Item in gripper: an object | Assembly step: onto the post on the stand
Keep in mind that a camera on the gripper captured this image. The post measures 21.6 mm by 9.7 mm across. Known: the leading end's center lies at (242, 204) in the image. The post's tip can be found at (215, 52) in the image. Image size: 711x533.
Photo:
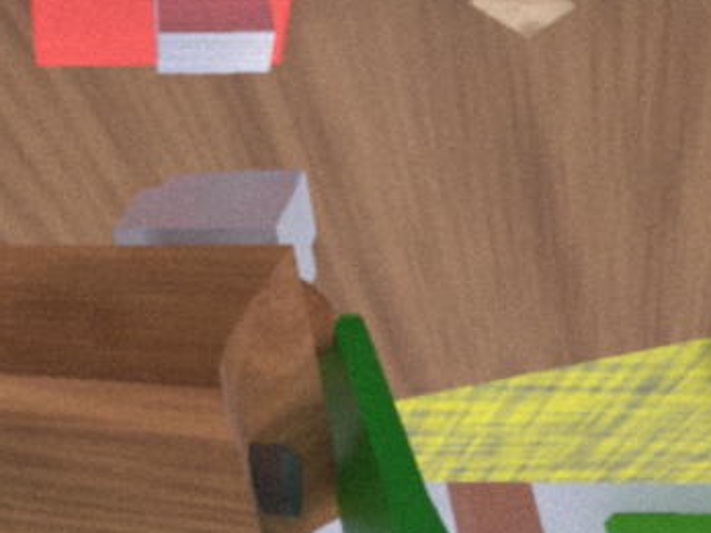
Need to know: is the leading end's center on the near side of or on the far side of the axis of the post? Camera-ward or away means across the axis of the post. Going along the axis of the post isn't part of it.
Far side

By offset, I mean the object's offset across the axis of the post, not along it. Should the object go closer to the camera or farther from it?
Closer

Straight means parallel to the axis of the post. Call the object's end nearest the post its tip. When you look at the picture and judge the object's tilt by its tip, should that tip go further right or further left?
The tip should go further left.

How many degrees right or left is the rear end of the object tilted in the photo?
21° left.

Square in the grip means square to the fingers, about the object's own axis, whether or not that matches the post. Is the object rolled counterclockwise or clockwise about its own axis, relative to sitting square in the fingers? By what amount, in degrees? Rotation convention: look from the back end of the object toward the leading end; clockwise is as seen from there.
16° counterclockwise

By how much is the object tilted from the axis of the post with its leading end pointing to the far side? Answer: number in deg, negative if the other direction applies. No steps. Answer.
+19

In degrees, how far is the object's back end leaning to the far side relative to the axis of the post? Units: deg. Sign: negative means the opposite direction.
-19

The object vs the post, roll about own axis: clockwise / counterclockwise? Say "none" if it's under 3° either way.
Counterclockwise

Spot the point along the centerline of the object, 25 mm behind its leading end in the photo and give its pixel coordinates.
(197, 282)

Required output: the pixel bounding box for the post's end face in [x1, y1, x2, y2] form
[157, 31, 275, 73]

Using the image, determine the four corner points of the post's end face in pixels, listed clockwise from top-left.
(159, 33), (275, 31), (268, 71), (157, 73)

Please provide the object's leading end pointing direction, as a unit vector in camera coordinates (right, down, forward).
[0.39, -0.62, 0.68]

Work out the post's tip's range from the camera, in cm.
20.4 cm

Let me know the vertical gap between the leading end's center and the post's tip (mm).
27.4

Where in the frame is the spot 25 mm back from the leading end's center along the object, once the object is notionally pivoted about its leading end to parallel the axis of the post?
(255, 316)

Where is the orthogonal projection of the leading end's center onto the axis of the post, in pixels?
(226, 159)

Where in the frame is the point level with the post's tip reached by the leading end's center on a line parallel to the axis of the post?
(230, 99)
